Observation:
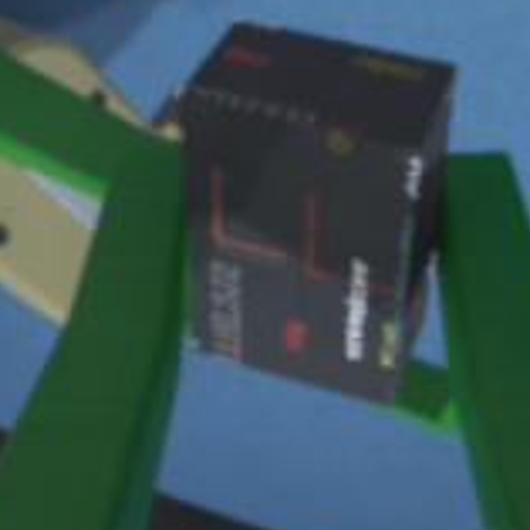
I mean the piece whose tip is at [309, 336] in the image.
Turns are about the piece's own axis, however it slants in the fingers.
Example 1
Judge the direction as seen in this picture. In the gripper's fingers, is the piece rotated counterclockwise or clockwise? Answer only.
Clockwise

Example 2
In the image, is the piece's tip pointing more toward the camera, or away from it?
Away

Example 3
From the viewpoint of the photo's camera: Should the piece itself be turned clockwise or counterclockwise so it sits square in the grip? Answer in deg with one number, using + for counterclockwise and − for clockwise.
20
